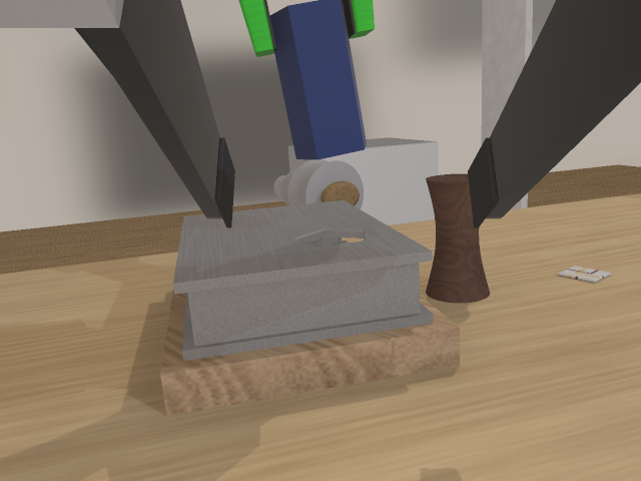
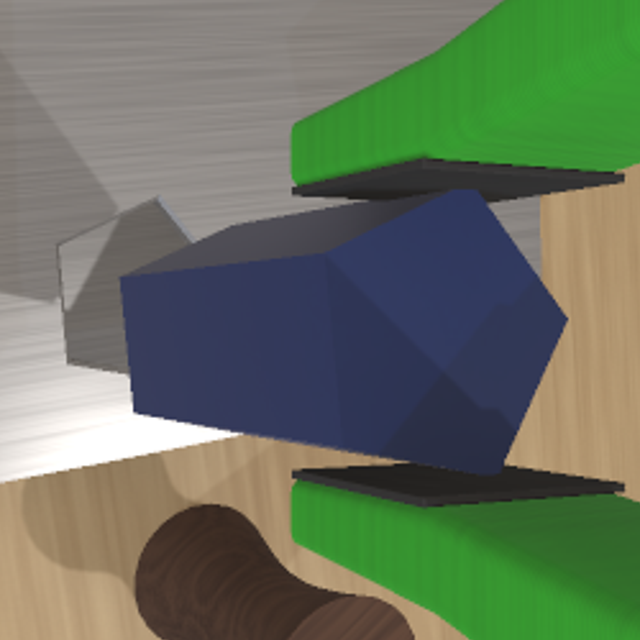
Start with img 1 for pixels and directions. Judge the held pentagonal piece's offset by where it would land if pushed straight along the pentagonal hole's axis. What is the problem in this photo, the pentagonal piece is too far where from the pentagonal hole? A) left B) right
B
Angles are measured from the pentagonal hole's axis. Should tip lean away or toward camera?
toward
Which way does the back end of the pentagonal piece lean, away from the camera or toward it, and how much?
Toward the camera, 2 degrees.
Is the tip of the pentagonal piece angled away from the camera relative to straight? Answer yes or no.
yes
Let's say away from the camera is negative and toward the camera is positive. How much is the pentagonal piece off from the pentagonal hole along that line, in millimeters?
+3 mm
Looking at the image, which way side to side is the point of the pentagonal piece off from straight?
Right
